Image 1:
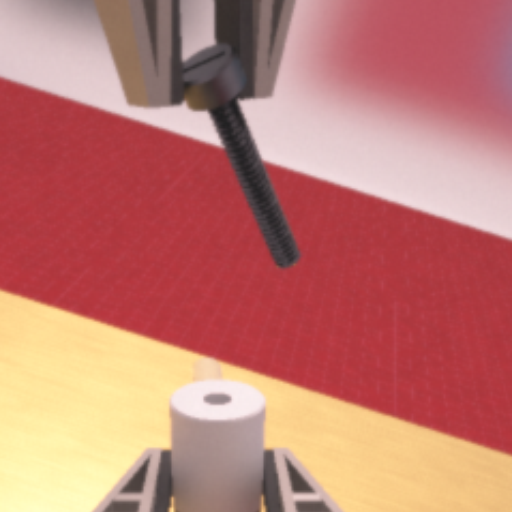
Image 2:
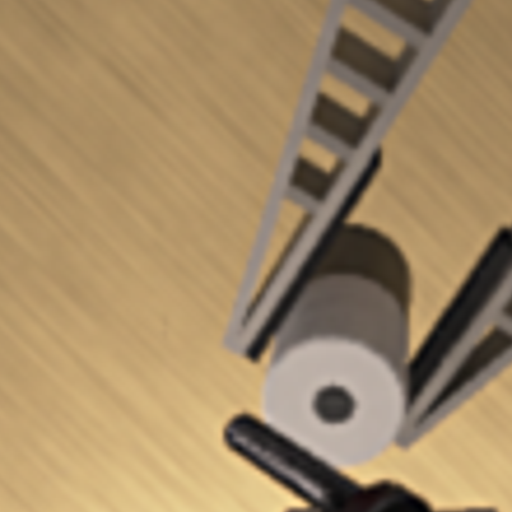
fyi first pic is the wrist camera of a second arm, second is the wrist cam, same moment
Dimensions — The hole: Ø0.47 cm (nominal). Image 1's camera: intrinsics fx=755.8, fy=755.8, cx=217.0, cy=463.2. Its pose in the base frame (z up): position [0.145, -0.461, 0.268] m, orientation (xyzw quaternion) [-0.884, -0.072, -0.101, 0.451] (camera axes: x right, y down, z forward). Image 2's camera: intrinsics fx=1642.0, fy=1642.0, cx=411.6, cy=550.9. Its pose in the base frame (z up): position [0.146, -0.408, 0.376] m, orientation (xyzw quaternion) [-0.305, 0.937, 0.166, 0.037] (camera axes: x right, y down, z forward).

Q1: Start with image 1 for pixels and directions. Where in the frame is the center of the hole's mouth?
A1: (217, 398)

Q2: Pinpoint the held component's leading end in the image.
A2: (288, 259)

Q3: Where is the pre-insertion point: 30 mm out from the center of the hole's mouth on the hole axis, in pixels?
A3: (217, 206)

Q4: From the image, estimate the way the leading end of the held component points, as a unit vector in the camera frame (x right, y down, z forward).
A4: [0.39, 0.56, 0.73]

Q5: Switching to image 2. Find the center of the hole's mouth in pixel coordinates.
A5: (333, 405)

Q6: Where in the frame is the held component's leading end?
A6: (241, 432)

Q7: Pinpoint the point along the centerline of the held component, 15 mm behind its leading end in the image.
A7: (315, 481)

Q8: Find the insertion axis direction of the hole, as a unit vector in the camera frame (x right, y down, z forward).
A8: [0.02, -0.49, 0.87]

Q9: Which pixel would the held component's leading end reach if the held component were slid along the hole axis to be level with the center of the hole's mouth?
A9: (264, 338)

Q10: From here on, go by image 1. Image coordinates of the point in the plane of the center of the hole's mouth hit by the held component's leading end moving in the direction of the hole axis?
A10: (281, 406)

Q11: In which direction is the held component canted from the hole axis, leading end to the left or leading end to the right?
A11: Right

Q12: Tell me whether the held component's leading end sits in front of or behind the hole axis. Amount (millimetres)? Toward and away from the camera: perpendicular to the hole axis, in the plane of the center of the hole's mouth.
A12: In front, 2.2 mm

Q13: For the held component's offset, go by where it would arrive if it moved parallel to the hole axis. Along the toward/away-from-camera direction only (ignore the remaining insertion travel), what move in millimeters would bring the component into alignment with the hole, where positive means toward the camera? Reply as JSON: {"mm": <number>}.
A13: {"mm": -2.2}

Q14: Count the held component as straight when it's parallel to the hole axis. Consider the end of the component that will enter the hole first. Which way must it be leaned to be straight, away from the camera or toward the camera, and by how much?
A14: Toward the camera, 23.4°

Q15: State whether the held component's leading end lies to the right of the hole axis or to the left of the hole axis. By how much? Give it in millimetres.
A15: Right, 10.2 mm

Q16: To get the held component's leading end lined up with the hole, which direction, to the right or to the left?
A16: Left
